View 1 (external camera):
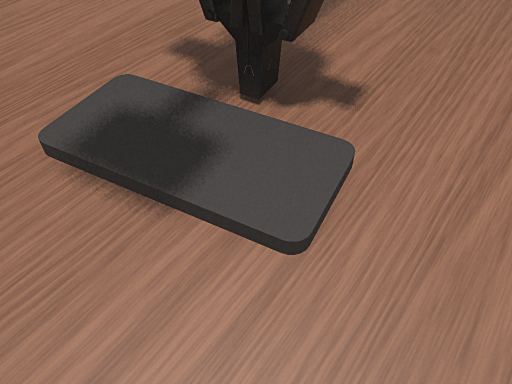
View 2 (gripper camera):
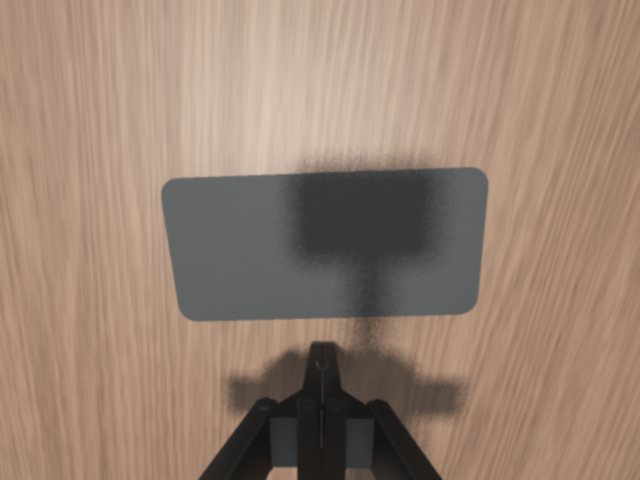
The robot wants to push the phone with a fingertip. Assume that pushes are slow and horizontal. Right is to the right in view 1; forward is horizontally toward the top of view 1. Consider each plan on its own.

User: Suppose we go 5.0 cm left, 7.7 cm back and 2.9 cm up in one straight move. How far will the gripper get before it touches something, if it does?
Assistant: All the way

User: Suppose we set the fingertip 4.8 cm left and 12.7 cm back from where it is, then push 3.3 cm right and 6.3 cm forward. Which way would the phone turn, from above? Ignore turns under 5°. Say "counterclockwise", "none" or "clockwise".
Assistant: counterclockwise

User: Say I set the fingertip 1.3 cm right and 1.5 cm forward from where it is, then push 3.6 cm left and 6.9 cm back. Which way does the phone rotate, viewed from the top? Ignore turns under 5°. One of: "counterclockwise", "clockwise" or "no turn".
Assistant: clockwise

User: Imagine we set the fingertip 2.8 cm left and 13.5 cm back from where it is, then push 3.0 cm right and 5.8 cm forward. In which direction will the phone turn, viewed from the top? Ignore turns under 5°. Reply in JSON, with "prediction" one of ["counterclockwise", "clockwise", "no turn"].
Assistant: {"prediction": "counterclockwise"}

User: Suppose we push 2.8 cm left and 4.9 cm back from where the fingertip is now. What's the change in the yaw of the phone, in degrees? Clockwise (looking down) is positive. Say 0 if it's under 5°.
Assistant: 0

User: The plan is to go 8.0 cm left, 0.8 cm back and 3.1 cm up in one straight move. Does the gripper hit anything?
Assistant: No

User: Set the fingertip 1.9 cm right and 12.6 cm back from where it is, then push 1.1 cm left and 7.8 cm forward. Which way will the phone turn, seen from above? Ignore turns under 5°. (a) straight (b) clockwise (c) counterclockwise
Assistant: c

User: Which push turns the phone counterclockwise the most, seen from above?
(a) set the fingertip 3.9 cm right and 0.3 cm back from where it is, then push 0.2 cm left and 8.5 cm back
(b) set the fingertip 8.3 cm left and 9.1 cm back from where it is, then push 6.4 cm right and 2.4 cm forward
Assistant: (b)

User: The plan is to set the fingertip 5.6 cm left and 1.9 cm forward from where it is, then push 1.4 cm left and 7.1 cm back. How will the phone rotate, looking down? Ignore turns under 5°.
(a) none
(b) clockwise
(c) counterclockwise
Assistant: c

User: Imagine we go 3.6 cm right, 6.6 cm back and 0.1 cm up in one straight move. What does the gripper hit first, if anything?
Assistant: The phone
